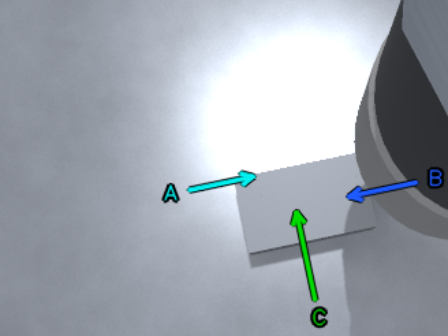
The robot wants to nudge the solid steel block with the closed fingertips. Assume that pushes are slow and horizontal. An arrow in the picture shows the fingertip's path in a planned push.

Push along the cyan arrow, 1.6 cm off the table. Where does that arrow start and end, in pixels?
From [189, 189] to [253, 176]

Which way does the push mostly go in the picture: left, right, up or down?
right

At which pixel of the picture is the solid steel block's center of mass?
[304, 204]

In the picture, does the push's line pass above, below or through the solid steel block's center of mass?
Above it

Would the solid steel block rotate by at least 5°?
Yes.
